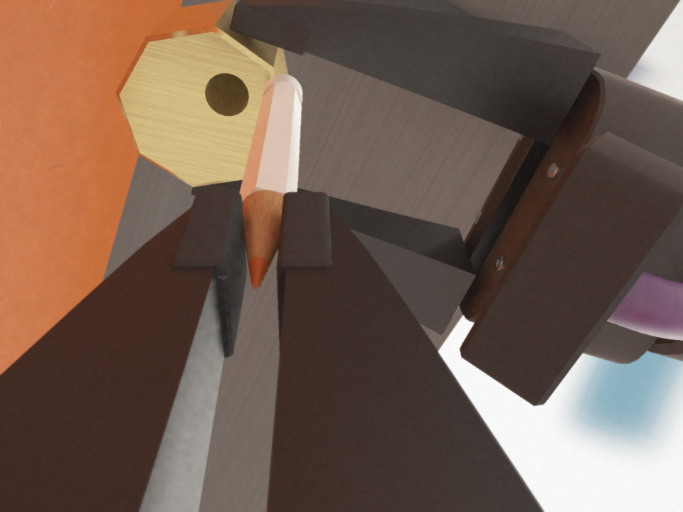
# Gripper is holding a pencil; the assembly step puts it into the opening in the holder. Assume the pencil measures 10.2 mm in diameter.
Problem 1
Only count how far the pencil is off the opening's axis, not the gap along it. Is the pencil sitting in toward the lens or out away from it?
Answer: in

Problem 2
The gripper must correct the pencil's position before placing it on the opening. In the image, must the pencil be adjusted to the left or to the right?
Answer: To the left
